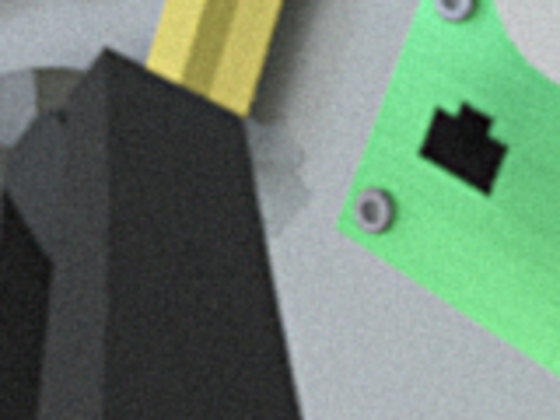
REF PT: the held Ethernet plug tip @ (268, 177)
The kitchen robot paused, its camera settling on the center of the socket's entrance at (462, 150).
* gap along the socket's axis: 37 mm
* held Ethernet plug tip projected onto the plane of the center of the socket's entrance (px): (452, 172)

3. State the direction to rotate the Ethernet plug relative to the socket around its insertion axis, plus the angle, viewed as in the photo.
counterclockwise, 20°

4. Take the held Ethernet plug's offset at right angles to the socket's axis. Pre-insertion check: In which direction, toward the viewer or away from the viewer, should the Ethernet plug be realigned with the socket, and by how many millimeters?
Toward the viewer, 2 mm

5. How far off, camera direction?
2 mm too far from the camera.
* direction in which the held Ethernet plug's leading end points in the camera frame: [0.62, 0.10, 0.78]
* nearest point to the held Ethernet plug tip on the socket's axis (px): (278, 153)

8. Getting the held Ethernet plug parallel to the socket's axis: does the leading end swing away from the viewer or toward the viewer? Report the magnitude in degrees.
1° toward
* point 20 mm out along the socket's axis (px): (369, 152)
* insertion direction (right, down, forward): [0.63, 0.10, 0.77]
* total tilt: 1°
